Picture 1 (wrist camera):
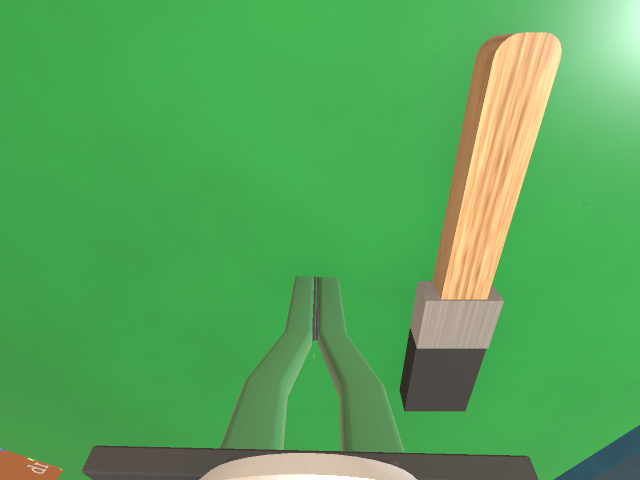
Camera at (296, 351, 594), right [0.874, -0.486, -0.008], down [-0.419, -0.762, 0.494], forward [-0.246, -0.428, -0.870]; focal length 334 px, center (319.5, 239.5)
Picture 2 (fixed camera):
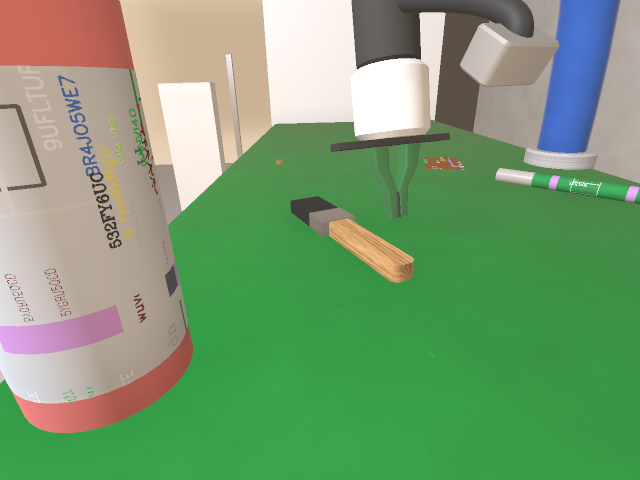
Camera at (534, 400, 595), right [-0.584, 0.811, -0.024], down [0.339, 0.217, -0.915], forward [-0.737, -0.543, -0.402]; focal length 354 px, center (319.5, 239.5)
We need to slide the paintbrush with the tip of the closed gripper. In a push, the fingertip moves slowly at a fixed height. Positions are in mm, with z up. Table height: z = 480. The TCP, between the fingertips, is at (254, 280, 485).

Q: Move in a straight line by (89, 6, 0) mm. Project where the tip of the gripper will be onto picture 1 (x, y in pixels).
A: (540, 167)

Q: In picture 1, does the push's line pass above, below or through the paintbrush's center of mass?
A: Above it

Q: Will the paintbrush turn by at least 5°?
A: Yes.
